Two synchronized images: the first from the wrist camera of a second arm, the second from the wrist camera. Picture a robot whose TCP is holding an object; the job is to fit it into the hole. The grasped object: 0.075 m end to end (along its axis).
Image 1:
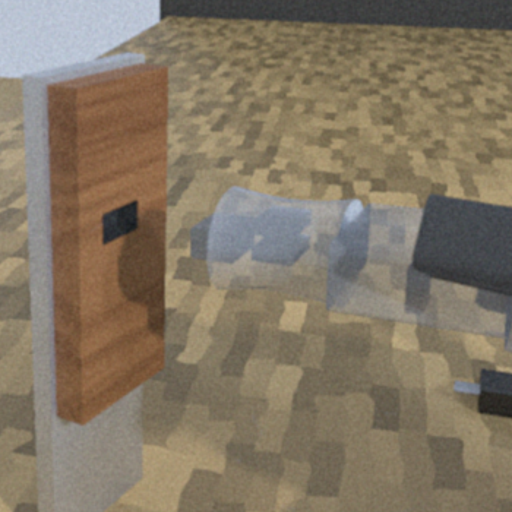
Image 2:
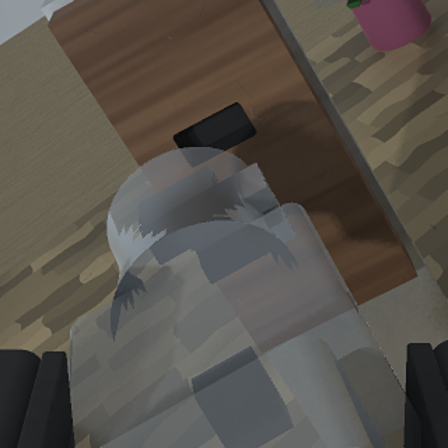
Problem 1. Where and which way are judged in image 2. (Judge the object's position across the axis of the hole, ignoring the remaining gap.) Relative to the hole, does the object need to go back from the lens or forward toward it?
Back from the lens, 1 mm.
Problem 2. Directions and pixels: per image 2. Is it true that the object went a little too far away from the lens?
No
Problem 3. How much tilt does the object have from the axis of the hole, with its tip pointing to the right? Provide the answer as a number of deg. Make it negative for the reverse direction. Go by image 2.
-6
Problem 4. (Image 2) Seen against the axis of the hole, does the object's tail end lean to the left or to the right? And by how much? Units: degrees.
right, 6°
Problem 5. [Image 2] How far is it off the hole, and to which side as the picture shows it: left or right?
6 mm to the left
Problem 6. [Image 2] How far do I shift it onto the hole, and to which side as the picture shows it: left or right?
6 mm to the right
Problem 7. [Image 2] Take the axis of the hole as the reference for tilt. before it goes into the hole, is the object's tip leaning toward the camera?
no
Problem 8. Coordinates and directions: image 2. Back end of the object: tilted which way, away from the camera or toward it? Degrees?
Toward the camera, 6°
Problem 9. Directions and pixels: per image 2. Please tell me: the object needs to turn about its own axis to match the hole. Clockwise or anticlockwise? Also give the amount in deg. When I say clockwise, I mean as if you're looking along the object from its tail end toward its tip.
anticlockwise, 2°
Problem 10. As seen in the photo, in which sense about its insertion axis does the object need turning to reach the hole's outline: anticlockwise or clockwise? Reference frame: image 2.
anticlockwise
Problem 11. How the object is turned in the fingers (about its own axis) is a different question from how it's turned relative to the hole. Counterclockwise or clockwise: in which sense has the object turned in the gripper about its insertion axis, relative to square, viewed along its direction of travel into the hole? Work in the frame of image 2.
Counterclockwise
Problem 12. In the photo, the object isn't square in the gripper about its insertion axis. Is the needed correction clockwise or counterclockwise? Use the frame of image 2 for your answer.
Clockwise
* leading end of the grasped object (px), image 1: (202, 234)
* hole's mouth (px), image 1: (120, 221)
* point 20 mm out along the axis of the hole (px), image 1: (197, 240)
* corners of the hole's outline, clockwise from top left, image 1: (101, 214), (138, 198), (138, 229), (102, 246)
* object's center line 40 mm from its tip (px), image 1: (399, 260)
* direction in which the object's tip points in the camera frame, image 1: [-0.91, -0.11, 0.40]
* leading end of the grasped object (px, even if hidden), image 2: (182, 200)
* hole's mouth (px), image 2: (214, 135)
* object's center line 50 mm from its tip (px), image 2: (231, 408)
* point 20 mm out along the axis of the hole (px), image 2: (218, 191)
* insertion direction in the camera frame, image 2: [-0.03, -0.28, 0.96]
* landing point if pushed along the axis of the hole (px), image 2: (182, 131)
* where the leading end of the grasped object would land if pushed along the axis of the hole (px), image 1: (108, 212)
